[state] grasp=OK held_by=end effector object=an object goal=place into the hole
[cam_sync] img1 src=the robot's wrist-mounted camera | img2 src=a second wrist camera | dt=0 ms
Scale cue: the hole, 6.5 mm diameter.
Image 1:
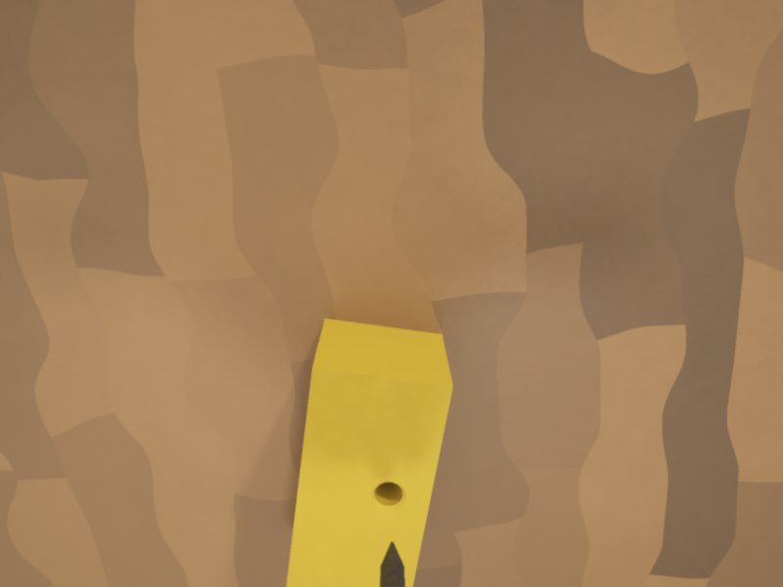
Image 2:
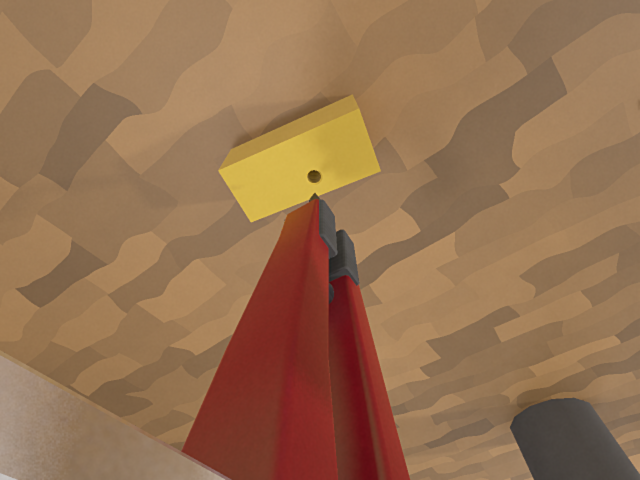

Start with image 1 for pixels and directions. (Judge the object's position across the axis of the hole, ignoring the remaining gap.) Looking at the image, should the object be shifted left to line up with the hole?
Yes

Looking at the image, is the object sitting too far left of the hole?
No
